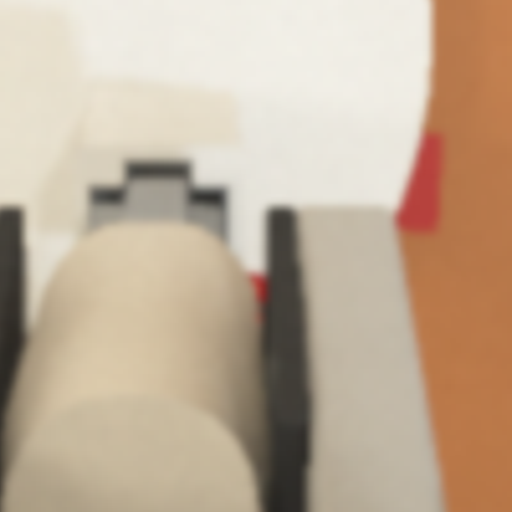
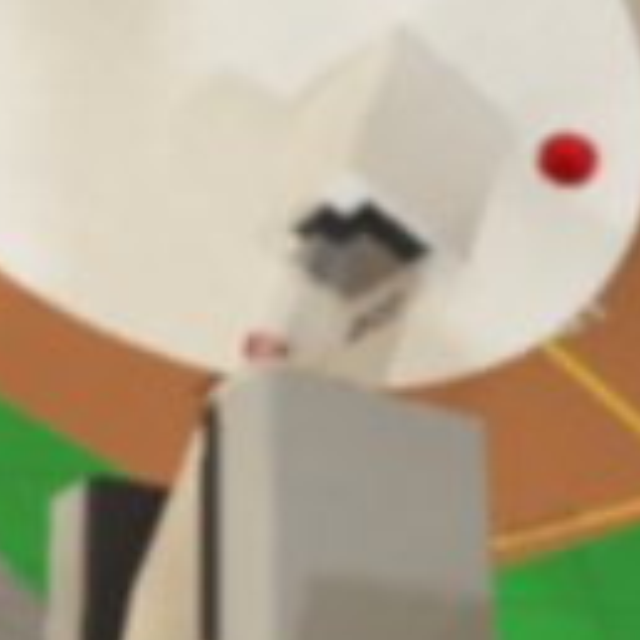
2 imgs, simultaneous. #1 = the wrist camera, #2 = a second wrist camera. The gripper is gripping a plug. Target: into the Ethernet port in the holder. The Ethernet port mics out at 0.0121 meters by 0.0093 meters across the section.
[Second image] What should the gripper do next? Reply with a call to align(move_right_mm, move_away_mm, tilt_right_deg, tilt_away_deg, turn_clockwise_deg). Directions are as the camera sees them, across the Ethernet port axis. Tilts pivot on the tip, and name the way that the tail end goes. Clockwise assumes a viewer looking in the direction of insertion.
align(-0.2, -0.1, 0, 0, 0)
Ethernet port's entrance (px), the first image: [158, 229]
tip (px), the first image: [156, 243]
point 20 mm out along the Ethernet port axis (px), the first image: [147, 328]
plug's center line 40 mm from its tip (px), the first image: [130, 502]
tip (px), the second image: [352, 278]
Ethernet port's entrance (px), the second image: [358, 254]
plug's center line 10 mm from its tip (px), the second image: [321, 367]
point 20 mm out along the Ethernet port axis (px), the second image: [295, 434]
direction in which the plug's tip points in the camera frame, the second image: [0.26, -0.85, 0.46]
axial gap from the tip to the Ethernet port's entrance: 2.8 mm
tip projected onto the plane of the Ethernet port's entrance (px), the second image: [360, 255]
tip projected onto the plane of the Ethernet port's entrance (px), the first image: [158, 232]
